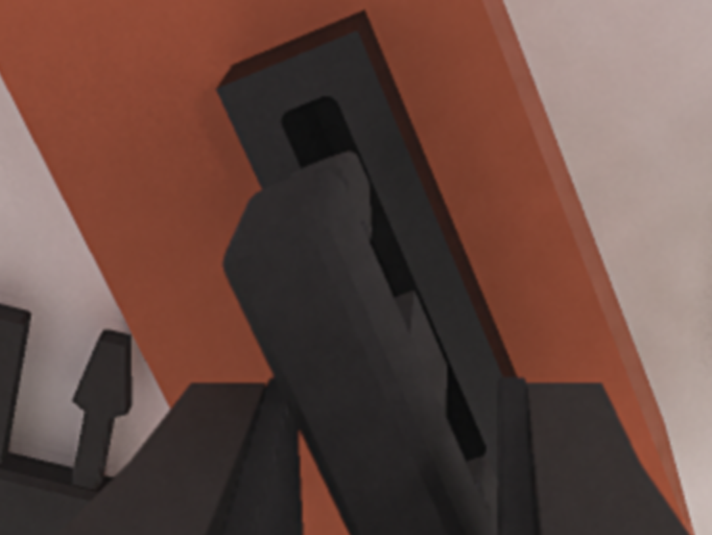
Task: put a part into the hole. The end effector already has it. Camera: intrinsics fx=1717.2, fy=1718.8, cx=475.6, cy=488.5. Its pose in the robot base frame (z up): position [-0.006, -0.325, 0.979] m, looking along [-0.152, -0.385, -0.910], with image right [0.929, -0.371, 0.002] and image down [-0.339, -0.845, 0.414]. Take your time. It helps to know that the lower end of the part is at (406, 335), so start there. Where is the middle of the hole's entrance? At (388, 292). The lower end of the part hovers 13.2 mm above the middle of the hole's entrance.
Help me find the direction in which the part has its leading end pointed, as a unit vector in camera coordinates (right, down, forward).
[-0.01, -0.41, 0.91]

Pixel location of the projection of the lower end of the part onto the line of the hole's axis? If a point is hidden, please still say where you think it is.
(381, 339)

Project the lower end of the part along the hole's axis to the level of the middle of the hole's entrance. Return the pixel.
(411, 289)

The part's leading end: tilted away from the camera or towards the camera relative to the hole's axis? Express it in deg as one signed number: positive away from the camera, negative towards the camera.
0

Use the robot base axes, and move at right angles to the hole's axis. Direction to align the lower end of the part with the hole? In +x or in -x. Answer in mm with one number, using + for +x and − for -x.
-2.2

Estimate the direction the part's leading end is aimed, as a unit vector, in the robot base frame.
[-0.01, 0.00, -1.00]

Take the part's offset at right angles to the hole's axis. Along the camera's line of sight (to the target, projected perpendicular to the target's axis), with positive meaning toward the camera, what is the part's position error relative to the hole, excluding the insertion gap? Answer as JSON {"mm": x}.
{"mm": 0.6}

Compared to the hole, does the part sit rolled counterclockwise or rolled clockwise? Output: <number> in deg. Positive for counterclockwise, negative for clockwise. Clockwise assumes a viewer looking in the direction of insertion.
0

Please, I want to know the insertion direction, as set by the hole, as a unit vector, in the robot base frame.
[0.00, 0.00, -1.00]

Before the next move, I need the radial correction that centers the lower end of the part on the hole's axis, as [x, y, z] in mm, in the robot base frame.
[-2.2, 0.5, 0.0]

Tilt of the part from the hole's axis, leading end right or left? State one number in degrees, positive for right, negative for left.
0

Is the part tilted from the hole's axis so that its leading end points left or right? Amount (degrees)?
0 deg

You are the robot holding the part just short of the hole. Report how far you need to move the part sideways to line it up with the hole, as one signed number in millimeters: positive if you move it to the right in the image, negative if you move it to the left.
-2.1 mm

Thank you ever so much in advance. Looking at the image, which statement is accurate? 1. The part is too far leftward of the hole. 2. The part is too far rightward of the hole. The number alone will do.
2
